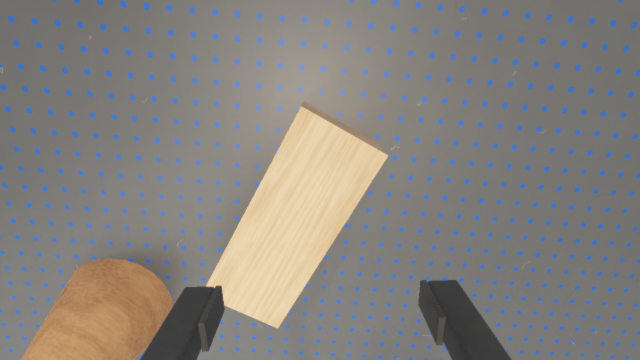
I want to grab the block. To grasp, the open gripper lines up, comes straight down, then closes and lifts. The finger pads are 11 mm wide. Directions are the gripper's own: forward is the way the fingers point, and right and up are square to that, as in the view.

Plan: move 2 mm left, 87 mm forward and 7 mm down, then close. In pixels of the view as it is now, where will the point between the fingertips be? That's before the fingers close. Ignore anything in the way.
(315, 215)

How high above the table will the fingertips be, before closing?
13 mm

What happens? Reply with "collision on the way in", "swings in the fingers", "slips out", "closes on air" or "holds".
collision on the way in

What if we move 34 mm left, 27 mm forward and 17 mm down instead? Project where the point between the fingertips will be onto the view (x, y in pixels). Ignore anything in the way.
(249, 289)

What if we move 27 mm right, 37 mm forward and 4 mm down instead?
(375, 250)

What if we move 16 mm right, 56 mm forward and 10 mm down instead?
(348, 243)

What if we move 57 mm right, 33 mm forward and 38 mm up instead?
(450, 170)

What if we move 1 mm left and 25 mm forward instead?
(319, 258)

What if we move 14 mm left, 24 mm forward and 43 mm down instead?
(292, 339)

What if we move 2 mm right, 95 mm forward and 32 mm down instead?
(323, 244)

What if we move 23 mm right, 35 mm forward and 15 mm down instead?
(366, 271)
